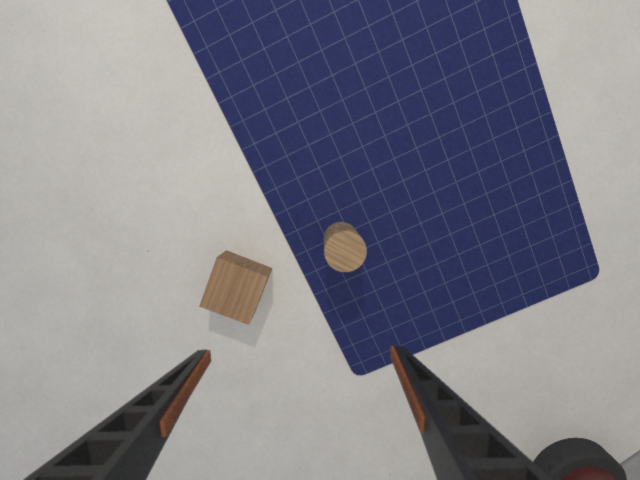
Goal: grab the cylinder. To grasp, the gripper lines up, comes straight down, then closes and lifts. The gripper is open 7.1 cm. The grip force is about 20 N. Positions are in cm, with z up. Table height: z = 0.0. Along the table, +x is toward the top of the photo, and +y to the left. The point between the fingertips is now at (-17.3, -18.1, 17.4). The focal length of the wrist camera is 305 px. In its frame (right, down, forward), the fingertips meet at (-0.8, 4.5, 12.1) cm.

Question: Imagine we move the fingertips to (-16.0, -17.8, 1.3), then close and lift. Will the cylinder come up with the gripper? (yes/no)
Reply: no
